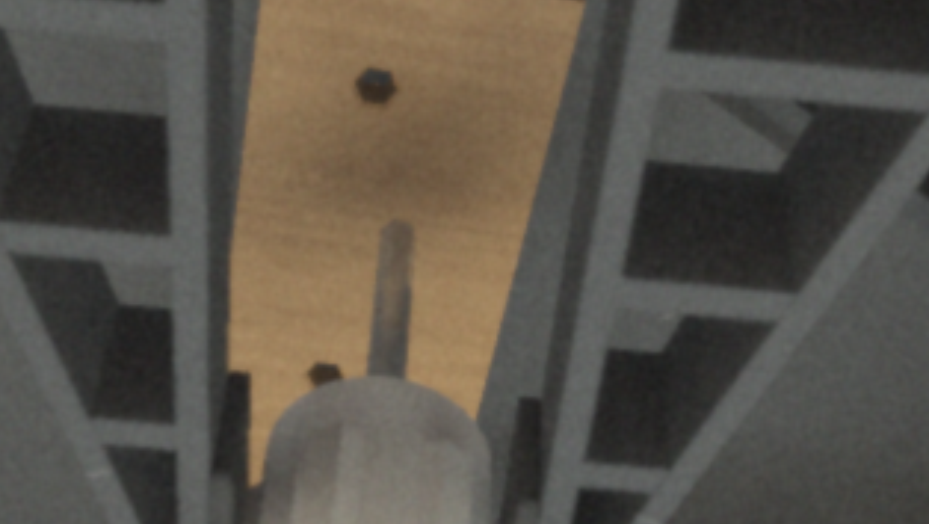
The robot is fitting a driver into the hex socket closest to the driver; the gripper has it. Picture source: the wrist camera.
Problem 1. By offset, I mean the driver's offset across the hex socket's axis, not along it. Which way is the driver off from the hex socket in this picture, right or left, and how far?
Right, 3.1 mm

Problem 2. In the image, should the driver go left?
Yes

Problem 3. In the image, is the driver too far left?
No

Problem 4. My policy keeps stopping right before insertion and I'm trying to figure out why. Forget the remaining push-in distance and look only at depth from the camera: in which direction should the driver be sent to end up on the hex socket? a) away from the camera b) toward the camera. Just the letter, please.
b

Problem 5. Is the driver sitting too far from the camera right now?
Yes

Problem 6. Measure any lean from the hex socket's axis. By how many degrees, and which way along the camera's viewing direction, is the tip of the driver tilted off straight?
2° away from the camera

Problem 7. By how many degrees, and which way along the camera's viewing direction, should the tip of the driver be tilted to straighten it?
2° toward the camera

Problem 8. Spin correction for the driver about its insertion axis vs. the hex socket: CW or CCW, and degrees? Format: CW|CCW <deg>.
CCW 8

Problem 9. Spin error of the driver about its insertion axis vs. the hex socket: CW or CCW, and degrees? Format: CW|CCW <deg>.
CW 8
